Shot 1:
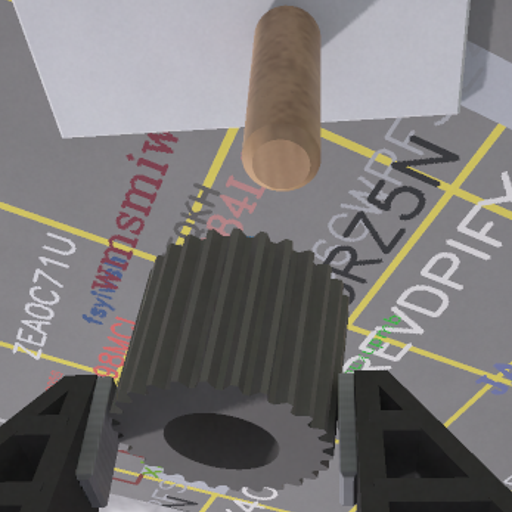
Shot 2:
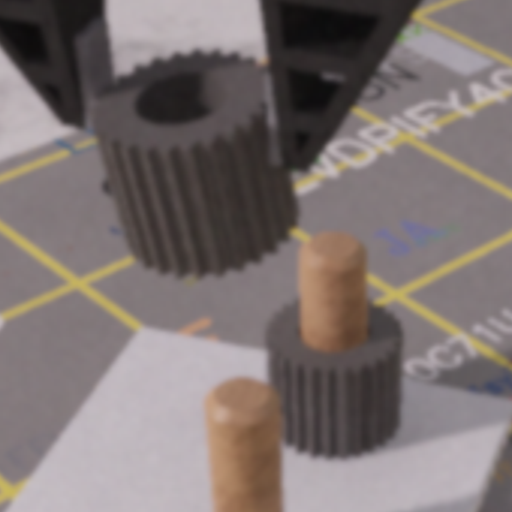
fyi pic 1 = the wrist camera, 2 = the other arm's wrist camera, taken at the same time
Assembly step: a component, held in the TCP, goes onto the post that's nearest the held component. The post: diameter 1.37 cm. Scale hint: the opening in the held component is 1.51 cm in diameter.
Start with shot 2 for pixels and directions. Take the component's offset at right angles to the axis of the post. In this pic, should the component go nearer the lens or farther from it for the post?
Nearer

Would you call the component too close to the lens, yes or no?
No

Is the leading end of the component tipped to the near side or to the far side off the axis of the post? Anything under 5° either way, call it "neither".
neither

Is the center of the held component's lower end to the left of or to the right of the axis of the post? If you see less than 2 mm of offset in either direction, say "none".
Left

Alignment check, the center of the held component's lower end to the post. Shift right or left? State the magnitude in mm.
Right, 2.9 mm

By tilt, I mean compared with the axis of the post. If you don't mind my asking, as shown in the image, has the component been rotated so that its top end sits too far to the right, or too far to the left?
Its top end sits 8° too far to the left.

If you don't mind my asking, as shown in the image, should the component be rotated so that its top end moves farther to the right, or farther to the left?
Its top end should move 8° farther to the right.
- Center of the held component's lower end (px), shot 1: [249, 299]
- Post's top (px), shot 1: [281, 165]
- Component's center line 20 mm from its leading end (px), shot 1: [226, 419]
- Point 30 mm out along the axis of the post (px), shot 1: [274, 288]
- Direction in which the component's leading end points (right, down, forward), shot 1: [0.12, -0.85, 0.52]
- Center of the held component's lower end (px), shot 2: [213, 225]
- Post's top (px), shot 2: [241, 393]
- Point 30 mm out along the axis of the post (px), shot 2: [232, 247]
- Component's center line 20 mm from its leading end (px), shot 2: [187, 118]
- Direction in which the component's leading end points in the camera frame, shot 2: [0.12, 0.67, 0.73]
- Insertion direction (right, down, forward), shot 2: [-0.02, 0.72, 0.69]
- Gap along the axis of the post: 33.0 mm
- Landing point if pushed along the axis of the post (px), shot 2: [224, 386]
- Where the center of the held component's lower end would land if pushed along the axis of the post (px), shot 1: [260, 161]
